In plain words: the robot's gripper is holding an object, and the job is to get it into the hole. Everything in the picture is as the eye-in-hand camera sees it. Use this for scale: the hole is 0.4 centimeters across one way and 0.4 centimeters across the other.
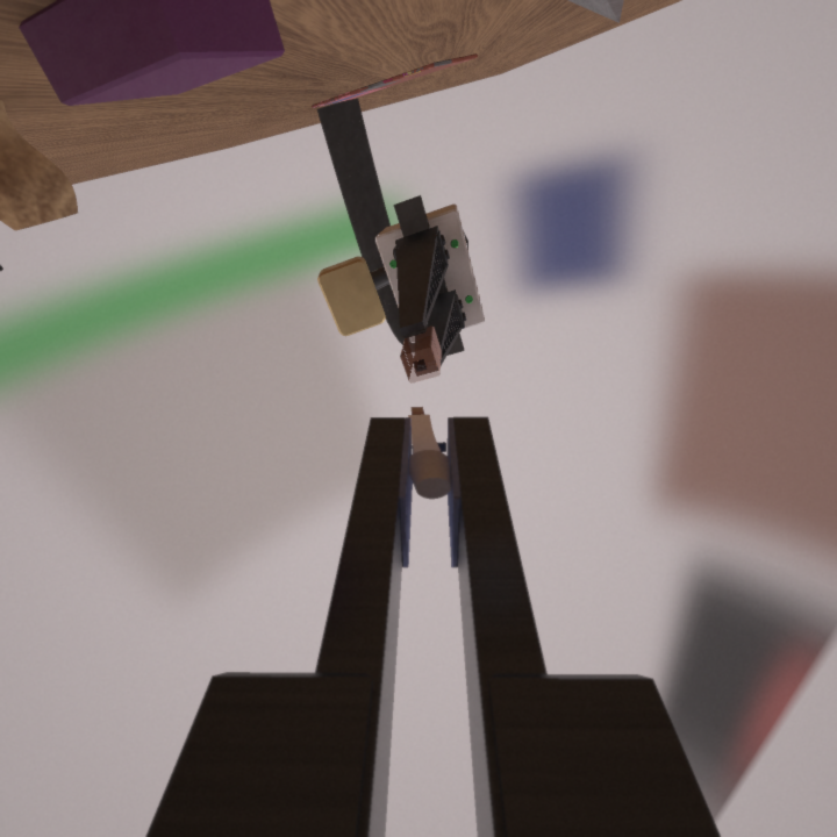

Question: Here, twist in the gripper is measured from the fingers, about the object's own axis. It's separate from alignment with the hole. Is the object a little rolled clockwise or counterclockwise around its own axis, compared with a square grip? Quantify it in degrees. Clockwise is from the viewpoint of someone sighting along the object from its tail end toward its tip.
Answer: Can't tell exactly from this view: probably between 24° clockwise and 6° counterclockwise. I'd look again from closer, or from another side.
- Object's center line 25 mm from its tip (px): (422, 438)
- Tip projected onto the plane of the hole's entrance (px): (422, 373)

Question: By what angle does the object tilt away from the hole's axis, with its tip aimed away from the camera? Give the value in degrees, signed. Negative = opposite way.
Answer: 14

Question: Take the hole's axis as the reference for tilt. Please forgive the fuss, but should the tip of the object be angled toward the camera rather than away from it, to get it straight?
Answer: Yes

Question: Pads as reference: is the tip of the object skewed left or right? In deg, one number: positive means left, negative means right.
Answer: 5
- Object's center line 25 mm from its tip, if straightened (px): (410, 458)

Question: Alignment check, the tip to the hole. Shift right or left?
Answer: Left

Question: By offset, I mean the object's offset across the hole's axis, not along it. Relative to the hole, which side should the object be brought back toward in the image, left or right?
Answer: Left
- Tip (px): (417, 412)

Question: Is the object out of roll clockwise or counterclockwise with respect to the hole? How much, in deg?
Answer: Unclear from this view: somewhere between 38° clockwise and 9° clockwise. I'd look again from closer, or from another side.
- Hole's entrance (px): (420, 365)
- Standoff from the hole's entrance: 29.1 mm
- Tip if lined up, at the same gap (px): (413, 403)

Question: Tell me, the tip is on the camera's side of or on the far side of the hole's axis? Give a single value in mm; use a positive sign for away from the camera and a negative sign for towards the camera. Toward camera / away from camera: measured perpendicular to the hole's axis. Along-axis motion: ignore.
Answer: 2.9

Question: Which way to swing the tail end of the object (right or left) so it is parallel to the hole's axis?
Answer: Left

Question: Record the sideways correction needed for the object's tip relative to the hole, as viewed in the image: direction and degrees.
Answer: Right, 5°
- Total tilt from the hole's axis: 15°
